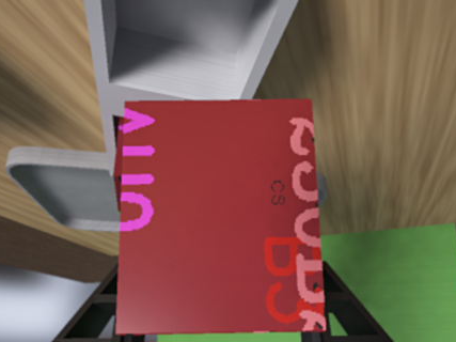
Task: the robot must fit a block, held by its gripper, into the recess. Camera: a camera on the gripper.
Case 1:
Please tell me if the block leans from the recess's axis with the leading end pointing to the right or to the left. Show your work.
Leading end at [220, 144]
50 mm back along its center line: [222, 294]
If it were straight, that would be at [216, 293]
The difference has a component of 7.5 px to the right
At about 3.27 px/mm, that's 7.5 / 3.27 = 2.3 mm
Its tail end leans asin(2.3 / 50) = 3° that way, so its leading end points to the left
So: left

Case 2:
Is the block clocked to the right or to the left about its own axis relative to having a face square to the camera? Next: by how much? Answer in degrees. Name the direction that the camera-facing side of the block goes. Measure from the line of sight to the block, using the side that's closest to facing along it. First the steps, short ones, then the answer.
Across its leading end, its midline runs from [146, 145] to [294, 143]
Square to the camera, that would run from [146, 144] to [294, 144]
So it's rolled about 1° to the left
So: 1 degree left

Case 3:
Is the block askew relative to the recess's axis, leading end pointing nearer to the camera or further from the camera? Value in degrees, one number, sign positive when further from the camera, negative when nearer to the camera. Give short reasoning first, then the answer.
If it were straight, the block would be seen about 57° from end-on
It's seen about 62° from end-on
Its tail end leans 62 - 57 = 5° further from the camera, so its leading end points nearer to the camera
So: -5

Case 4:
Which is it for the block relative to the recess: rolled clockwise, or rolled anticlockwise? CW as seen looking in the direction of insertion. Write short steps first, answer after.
Across its leading end, its midline runs from [146, 145] to [294, 143]
Matched to the recess, that would run from [144, 135] to [288, 152]
So it's rolled about 15° anticlockwise
So: anticlockwise

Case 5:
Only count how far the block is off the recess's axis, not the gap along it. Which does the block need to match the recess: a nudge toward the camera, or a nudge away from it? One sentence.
It needs a nudge away from the camera.

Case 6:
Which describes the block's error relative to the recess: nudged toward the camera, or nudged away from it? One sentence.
It's nudged toward the camera.

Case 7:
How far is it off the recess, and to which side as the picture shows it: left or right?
14.8 mm to the right
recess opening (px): [183, 45]
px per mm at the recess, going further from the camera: 2.3
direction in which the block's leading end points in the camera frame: [-0.02, -0.99, 0.17]
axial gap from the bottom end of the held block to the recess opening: 42.1 mm
